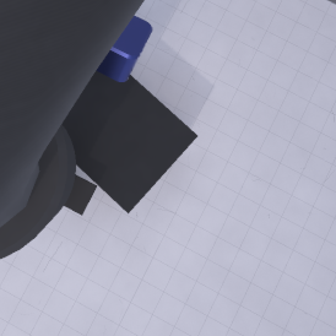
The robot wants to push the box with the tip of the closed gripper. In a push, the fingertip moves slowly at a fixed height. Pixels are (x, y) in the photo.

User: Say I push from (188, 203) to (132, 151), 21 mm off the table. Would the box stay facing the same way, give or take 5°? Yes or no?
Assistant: Yes
